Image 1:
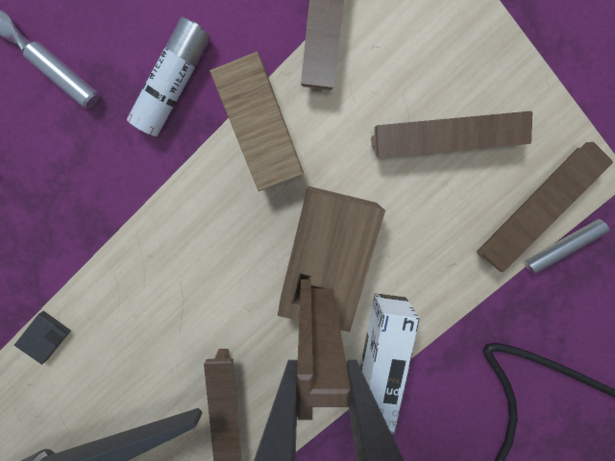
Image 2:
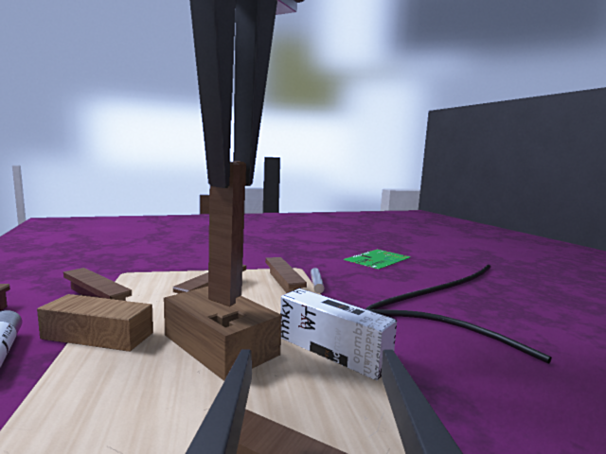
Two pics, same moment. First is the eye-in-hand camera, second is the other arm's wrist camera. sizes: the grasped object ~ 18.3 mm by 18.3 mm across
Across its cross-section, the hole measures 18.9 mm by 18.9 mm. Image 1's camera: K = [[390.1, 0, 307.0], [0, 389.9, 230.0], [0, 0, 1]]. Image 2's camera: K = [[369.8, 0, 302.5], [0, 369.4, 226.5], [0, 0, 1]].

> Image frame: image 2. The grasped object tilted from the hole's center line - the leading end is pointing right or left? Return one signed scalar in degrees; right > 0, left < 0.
-1

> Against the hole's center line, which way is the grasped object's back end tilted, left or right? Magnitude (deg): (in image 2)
right, 1 degree

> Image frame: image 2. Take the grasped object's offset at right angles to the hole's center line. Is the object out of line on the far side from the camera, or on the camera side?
On the far side from the camera, 4.5 mm.

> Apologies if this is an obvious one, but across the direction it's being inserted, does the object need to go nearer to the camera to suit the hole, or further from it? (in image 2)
nearer

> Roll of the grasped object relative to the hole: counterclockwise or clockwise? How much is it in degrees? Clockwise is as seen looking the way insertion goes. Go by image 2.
counterclockwise, 14 degrees

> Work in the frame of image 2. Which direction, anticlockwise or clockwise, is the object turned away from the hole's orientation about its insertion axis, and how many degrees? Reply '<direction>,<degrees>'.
anticlockwise,14

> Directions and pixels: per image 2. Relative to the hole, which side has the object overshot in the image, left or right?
Left

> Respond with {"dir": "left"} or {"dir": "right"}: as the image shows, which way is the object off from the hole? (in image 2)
{"dir": "left"}

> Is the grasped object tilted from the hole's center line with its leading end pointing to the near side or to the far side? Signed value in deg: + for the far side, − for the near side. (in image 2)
1
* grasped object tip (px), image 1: (317, 293)
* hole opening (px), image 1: (312, 293)
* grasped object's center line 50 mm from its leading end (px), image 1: (320, 340)
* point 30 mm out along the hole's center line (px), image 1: (313, 315)
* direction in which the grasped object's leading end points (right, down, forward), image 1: [0.00, -0.25, 0.97]
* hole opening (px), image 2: (229, 317)
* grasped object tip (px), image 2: (228, 299)
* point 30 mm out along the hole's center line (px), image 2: (230, 273)
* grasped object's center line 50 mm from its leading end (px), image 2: (230, 224)
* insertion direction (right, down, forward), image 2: [-0.04, 0.98, 0.19]
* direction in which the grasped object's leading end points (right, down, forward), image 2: [-0.07, 0.98, 0.21]
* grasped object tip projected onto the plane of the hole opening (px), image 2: (228, 314)
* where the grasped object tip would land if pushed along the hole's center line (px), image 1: (316, 287)
